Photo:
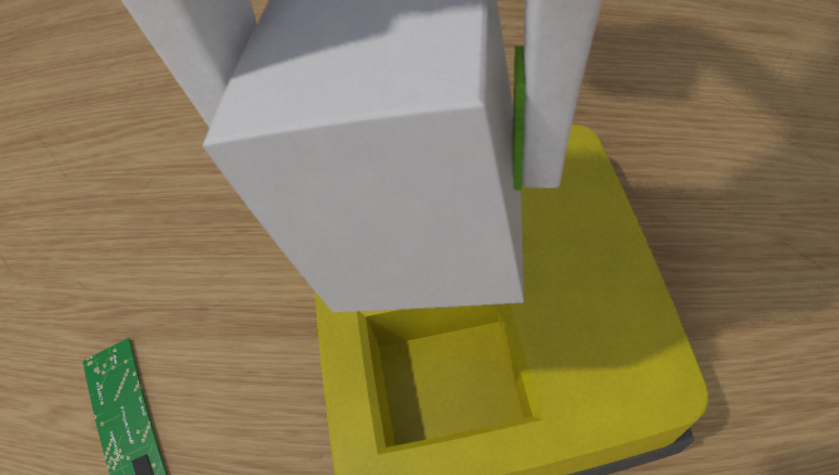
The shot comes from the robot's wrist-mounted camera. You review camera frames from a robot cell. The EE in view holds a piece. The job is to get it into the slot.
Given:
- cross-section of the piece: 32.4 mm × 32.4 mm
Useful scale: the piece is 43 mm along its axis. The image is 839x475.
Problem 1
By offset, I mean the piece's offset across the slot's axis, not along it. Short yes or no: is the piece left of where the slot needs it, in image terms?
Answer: No
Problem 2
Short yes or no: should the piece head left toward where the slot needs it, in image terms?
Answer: Yes
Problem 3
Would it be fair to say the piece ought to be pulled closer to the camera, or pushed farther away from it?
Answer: pulled
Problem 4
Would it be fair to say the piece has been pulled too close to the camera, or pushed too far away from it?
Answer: pushed
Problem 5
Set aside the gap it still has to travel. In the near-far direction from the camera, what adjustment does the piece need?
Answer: Move it nearer the camera.
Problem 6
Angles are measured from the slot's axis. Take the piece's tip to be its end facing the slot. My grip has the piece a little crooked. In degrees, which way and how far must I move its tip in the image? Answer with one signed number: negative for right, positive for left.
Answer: 7°
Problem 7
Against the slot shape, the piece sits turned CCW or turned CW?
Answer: CW
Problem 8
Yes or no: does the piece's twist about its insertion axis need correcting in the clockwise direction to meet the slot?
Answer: No
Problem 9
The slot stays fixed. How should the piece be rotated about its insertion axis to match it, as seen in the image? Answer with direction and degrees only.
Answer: counterclockwise 13 degrees
